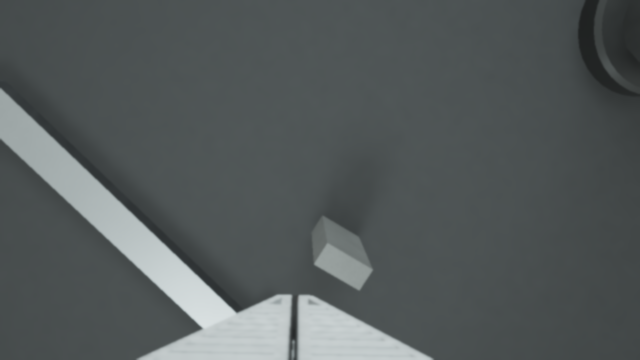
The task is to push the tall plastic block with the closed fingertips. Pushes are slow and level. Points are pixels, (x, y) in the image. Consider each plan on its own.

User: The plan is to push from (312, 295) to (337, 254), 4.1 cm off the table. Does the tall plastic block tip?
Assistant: Yes

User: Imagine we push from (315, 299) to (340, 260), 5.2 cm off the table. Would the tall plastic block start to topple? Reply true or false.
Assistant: true
